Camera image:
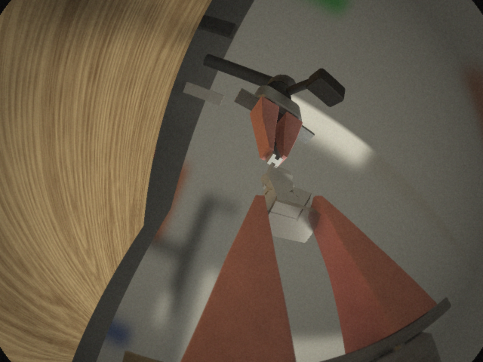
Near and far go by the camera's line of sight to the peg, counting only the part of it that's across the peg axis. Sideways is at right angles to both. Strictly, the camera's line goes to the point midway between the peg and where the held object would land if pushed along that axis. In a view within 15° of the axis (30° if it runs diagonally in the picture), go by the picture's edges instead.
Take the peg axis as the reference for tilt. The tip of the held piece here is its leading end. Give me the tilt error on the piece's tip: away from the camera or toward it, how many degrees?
Away from the camera, 3°
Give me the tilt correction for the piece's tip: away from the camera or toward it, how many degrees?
Toward the camera, 3°
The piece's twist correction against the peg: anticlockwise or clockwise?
The twist correction is clockwise.
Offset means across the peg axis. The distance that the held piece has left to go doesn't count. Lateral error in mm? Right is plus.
-4.0 mm
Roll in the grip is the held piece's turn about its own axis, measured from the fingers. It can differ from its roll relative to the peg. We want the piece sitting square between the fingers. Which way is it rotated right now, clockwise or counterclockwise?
Right now it's rotated clockwise, by 17°.
